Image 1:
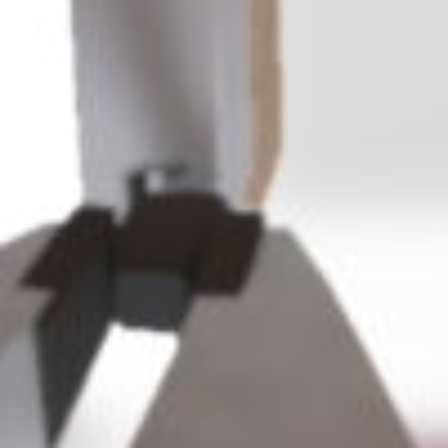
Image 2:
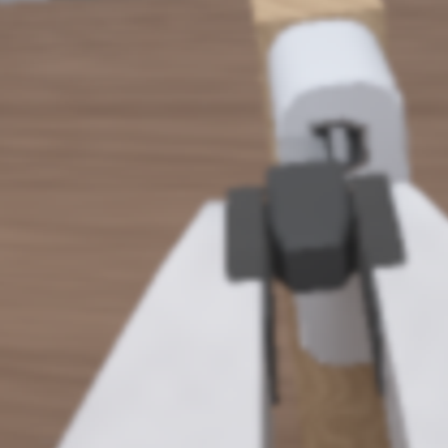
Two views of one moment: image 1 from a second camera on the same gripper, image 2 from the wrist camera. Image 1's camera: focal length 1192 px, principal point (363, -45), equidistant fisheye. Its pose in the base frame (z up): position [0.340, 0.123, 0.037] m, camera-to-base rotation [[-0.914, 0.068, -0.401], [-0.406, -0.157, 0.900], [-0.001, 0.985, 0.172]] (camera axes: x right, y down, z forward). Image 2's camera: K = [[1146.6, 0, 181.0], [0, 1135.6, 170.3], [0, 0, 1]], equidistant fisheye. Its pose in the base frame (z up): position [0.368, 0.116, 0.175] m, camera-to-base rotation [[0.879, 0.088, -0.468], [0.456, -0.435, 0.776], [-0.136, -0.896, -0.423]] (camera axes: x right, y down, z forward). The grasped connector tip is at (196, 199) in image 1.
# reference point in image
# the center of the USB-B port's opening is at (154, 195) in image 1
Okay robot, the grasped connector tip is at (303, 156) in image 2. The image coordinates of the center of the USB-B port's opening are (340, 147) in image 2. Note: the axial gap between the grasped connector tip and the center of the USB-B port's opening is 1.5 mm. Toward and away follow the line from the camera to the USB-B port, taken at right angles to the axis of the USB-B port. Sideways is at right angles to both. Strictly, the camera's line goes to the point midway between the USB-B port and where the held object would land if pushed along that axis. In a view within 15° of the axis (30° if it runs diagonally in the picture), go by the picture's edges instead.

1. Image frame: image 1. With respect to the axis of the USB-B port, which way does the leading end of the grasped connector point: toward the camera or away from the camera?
away
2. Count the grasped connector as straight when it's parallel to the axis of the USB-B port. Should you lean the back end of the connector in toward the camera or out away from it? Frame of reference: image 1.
away
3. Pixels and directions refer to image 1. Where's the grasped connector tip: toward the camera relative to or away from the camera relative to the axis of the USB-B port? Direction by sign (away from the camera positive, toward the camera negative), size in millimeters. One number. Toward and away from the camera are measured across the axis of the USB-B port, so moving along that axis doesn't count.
-3.1
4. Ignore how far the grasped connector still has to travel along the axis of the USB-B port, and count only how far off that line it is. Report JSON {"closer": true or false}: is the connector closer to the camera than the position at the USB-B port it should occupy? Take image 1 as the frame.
{"closer": true}
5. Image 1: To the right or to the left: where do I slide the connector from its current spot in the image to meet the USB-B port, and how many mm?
To the left, 5.3 mm
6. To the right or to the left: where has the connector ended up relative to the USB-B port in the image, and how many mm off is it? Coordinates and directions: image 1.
To the right, 5.3 mm
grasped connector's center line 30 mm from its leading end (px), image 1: (157, 289)
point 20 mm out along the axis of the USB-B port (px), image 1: (120, 255)
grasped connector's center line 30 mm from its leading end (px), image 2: (314, 254)
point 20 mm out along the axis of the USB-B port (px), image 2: (354, 202)
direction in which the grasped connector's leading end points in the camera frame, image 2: [0.04, -0.46, 0.89]
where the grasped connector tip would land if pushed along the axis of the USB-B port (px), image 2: (302, 153)
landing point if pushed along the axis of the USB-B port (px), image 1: (198, 195)
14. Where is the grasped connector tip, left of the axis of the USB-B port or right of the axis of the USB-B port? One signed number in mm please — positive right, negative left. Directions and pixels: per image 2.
-6.1
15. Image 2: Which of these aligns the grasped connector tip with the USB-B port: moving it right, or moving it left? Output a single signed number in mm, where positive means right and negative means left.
+6.1
